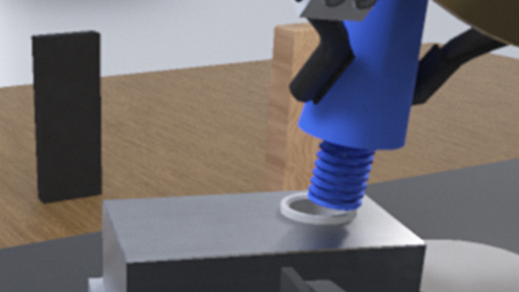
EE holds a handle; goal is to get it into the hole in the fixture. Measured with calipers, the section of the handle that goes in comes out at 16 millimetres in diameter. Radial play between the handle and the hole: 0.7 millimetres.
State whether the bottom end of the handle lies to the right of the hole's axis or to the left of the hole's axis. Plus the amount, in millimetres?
4.0 mm right
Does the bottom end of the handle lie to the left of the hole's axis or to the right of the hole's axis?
right
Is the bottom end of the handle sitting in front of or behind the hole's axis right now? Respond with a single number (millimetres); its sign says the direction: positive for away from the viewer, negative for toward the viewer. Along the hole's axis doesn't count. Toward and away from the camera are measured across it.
-5.8
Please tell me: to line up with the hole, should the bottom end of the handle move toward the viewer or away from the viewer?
away
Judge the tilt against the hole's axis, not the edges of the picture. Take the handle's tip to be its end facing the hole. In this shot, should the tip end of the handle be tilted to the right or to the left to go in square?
It should be tilted to the right.
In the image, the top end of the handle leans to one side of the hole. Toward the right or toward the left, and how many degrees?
Toward the right, 7.8°
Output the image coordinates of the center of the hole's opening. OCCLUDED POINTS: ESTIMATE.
(318, 204)
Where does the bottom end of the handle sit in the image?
(333, 201)
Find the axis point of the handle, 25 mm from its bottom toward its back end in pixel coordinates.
(355, 116)
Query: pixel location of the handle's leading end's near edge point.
(333, 209)
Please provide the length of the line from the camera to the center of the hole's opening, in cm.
27.3 cm
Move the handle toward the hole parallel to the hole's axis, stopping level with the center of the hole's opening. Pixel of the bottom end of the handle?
(332, 212)
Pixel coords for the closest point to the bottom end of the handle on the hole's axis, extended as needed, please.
(320, 193)
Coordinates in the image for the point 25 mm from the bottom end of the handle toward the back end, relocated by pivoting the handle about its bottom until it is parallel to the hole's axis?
(342, 114)
